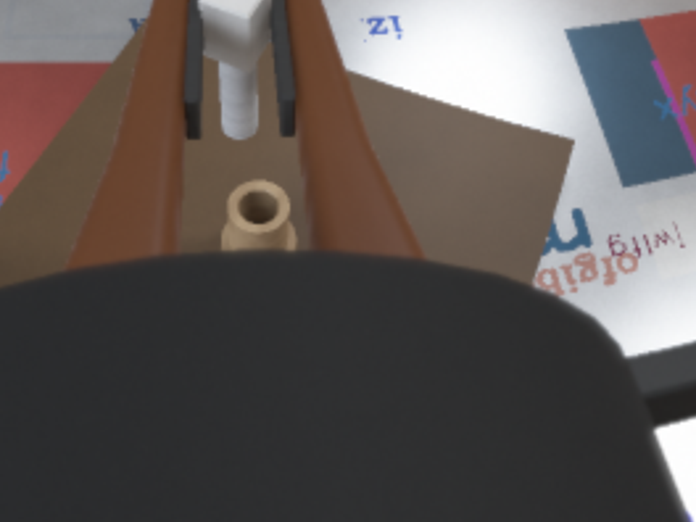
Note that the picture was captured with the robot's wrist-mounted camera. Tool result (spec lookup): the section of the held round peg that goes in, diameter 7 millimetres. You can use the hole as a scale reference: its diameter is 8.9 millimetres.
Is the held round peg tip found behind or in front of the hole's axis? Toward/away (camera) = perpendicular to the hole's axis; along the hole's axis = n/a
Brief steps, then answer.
Tip at (240, 126), hole at (258, 206)
Gap along the axis ≈ 31.6 mm
Pushed straight in, it lands at (242, 201)
Its miss has a component of 5.1 px away from the viewer
Scale that way ≈ 3.77 px/mm
Offset = 5.1 / 3.77 = 1.4 mm
So: behind

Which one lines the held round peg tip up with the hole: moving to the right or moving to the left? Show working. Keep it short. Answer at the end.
Tip at (240, 126), hole at (258, 206)
Gap along the axis ≈ 31.6 mm
Pushed straight in, it lands at (242, 201)
Its miss has a component of 16.0 px to the left
Scale that way ≈ 4.49 px/mm
Offset = 16.0 / 4.49 = 3.6 mm
So: right
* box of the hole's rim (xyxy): [238, 189, 278, 223]
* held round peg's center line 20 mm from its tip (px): (238, 66)
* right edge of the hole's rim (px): (278, 205)
